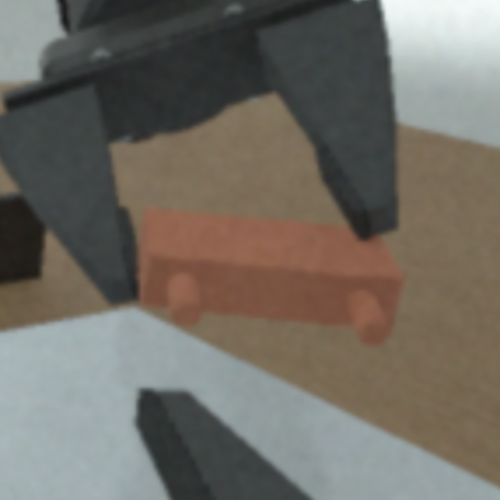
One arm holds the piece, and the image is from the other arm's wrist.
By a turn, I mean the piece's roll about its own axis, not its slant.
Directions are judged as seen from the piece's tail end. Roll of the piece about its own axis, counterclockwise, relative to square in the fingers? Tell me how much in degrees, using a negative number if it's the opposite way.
22.6
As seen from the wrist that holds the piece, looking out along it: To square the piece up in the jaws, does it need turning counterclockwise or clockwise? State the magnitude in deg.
Clockwise, 22.6 degrees
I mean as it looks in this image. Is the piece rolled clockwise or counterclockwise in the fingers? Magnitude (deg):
Clockwise, 22.6 degrees
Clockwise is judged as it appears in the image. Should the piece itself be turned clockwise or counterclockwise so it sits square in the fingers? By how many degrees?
Counterclockwise, 22.6 degrees
